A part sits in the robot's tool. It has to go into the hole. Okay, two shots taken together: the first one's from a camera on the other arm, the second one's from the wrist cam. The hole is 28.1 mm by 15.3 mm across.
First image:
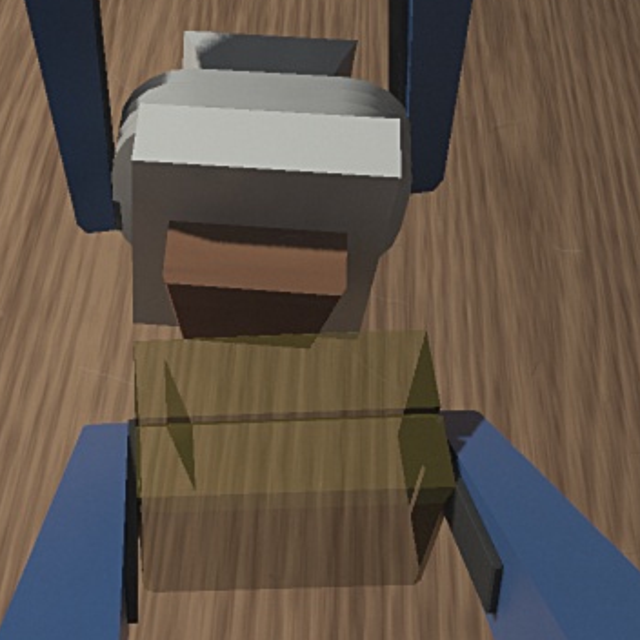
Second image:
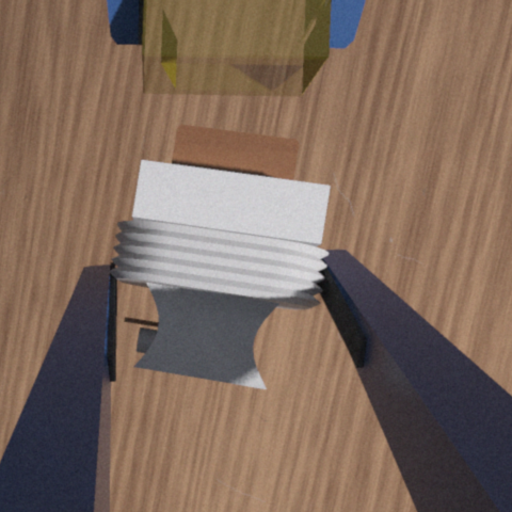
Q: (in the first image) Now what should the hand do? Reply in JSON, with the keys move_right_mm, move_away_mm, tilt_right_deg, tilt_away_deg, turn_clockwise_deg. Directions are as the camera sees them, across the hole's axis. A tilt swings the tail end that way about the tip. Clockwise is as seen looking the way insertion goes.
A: {"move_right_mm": 2.3, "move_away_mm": -0.4, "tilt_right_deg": -7, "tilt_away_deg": 0, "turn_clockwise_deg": 2}
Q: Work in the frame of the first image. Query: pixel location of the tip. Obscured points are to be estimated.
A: (249, 317)
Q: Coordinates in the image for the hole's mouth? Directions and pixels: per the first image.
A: (273, 388)
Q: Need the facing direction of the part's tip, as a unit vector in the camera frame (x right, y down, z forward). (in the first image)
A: [-0.12, 0.86, -0.50]
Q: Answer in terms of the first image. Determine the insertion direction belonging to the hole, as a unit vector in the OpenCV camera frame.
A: [0.00, 0.86, -0.52]
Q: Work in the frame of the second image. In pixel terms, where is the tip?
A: (235, 139)
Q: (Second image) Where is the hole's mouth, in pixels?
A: (227, 77)
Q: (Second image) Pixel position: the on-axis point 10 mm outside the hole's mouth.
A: (225, 125)
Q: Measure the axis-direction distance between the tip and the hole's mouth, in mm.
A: 12.7 mm
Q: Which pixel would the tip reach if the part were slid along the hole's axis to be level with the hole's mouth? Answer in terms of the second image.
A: (237, 79)
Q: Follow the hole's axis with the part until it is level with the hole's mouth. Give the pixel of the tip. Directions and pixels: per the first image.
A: (255, 392)
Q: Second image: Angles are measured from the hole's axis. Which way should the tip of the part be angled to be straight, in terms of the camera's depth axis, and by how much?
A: Toward the camera, 2°
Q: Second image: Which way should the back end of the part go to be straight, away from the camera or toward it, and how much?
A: Away from the camera, 2 degrees.
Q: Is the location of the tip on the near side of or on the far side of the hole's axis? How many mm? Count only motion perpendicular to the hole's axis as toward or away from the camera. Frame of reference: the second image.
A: far side, 0.9 mm
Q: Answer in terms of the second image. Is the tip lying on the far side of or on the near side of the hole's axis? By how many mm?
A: far side, 0.9 mm
